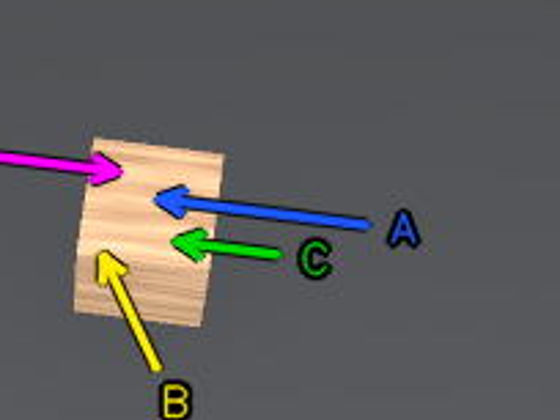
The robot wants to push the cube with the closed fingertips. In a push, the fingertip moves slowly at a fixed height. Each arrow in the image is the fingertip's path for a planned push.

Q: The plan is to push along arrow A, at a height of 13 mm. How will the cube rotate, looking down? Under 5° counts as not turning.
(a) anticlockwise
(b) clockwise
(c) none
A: a
